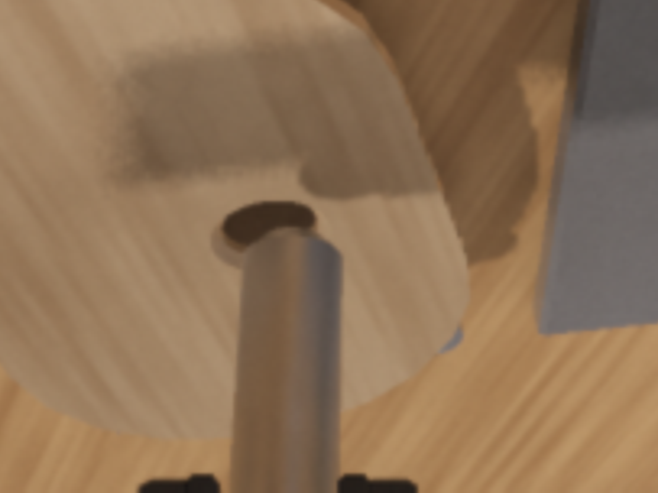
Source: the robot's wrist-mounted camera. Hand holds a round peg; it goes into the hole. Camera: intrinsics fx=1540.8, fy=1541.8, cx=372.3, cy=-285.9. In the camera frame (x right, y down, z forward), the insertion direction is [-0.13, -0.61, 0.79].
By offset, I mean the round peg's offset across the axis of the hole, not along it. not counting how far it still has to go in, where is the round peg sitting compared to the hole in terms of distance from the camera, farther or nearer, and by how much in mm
nearer, 6.2 mm

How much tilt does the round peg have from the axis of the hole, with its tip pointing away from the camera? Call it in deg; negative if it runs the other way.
-7

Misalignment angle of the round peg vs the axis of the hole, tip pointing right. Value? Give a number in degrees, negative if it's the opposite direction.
+7

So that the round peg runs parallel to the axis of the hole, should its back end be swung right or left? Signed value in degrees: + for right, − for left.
+7

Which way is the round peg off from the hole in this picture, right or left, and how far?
Right, 1.7 mm

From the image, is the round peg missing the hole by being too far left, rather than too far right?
No

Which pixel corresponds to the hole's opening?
(270, 236)

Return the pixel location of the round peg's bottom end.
(293, 242)

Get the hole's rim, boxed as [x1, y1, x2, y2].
[221, 207, 318, 265]

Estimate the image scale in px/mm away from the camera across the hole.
7.4

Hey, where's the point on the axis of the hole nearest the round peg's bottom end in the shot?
(274, 292)

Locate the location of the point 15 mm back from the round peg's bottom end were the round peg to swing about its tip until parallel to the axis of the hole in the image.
(312, 439)

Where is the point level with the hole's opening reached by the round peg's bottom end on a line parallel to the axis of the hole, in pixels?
(288, 187)
